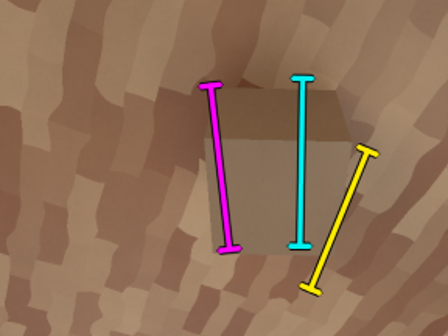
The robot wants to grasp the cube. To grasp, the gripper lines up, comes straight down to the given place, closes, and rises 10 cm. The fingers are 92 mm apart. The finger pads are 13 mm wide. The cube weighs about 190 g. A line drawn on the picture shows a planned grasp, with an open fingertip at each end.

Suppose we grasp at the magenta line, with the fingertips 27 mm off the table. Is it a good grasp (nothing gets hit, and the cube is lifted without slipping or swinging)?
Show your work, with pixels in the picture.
Open fingertips: [210, 85] and [229, 249]
Way in: clear.
The fingers overlap it by 32 mm from their tips.
Width at the pads: 58 mm
Once gripped, the pads press on it head-on.
Weight: about 190 g
Center of mass: [275, 170], 28 mm horizontally from the middle of where it's gripped
The pads can hold that.
Answer: Yes
